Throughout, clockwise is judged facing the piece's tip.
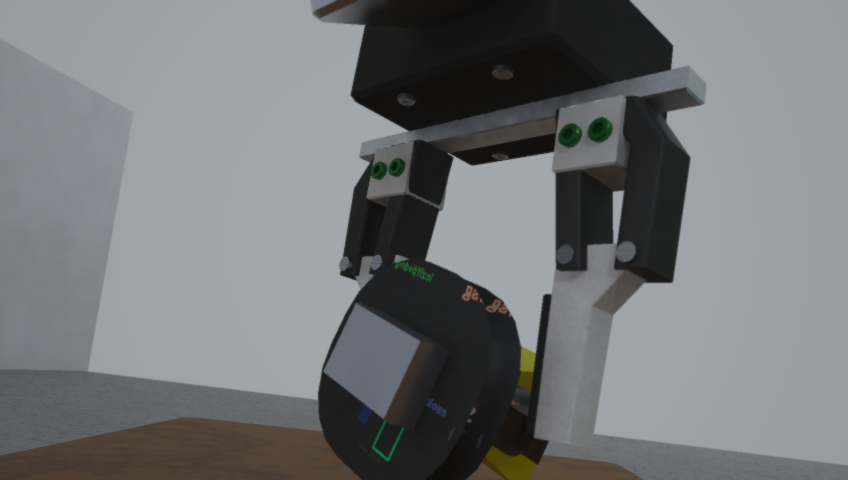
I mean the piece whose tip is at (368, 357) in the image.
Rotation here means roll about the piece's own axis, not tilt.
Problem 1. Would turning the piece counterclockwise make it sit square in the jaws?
Yes
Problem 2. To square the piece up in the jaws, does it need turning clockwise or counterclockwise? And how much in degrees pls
Counterclockwise, 18°
